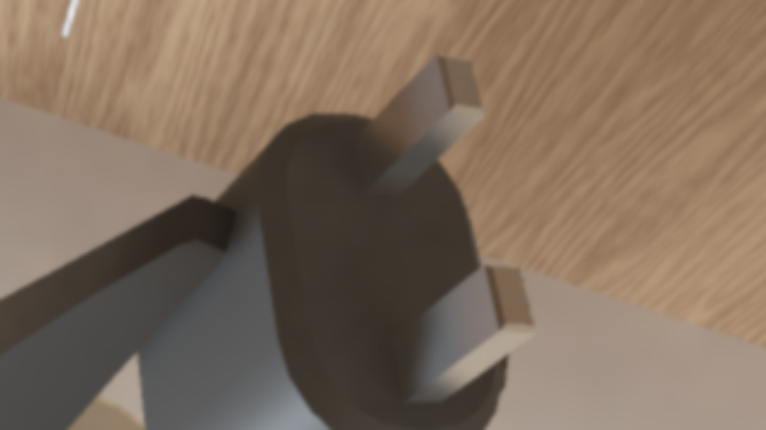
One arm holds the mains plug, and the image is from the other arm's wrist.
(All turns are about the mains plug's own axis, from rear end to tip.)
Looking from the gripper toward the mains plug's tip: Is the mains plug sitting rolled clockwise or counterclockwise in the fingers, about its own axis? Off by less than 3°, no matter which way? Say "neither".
Clockwise
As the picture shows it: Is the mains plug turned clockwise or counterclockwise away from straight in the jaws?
Counterclockwise
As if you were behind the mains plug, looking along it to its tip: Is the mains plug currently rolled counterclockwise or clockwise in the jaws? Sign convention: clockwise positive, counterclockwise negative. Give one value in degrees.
21
